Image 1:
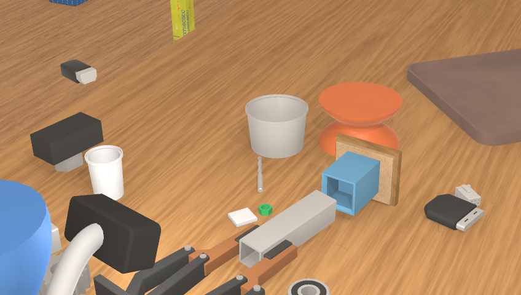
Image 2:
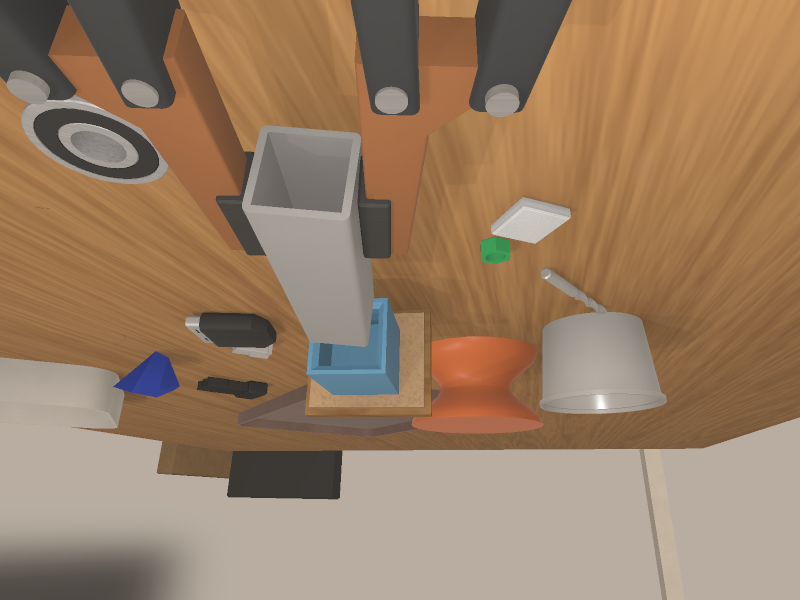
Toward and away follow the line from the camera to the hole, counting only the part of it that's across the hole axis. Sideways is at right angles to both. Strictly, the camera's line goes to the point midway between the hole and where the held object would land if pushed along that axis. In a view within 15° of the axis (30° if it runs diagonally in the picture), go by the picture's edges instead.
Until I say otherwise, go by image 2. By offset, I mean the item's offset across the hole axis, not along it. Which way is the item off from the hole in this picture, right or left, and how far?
Right, 1.5 mm
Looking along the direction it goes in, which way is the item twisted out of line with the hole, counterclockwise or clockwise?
It's twisted 4° clockwise out of line.
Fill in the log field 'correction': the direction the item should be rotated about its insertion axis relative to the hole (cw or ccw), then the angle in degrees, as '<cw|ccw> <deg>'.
ccw 4
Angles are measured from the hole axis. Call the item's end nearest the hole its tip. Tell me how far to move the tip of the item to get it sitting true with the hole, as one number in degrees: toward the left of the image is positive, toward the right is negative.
-8°
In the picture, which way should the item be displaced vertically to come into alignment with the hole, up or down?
Down
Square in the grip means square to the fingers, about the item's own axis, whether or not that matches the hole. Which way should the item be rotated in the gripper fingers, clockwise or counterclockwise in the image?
Counterclockwise
